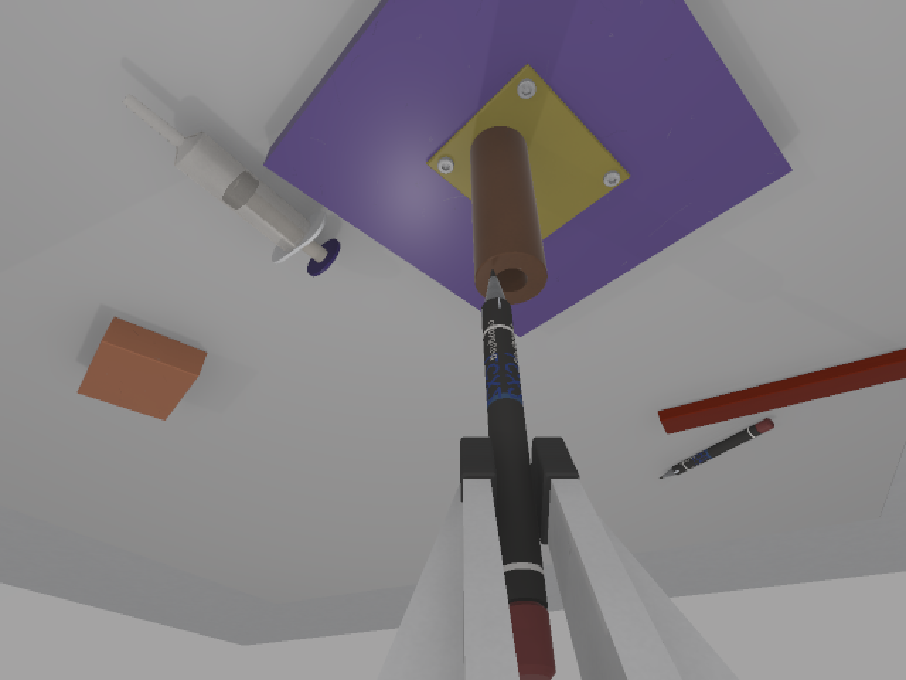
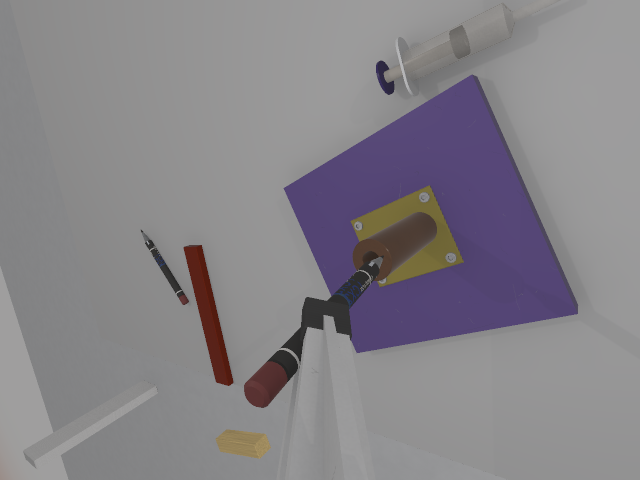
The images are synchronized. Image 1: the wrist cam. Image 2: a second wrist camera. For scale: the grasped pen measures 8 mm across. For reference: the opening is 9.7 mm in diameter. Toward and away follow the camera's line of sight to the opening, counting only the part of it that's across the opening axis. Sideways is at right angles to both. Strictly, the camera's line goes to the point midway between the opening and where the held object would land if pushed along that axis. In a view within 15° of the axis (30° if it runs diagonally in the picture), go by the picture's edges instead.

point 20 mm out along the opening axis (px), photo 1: [516, 331]
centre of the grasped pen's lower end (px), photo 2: [383, 256]
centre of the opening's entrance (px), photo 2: [371, 260]
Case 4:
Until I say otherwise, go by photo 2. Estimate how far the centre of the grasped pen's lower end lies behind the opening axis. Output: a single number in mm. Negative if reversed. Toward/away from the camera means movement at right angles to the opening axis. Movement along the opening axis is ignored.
-8
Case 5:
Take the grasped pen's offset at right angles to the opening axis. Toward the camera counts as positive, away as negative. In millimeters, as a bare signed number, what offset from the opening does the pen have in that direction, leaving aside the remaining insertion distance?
8
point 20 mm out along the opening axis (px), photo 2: [351, 273]
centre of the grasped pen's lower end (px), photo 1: [492, 270]
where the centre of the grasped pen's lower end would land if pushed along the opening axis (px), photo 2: [384, 255]
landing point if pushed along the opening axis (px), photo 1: [492, 267]
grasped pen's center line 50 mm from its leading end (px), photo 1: [504, 403]
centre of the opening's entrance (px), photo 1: [511, 280]
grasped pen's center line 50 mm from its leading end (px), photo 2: [340, 302]
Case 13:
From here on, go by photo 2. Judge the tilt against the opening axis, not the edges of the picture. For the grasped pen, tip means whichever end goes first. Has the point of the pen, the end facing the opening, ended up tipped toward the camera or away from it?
Away from it
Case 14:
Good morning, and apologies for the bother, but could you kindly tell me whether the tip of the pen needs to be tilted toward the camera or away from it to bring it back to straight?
Toward
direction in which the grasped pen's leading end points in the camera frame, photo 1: [0.00, -0.68, 0.73]
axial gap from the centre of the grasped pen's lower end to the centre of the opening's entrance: 1 mm
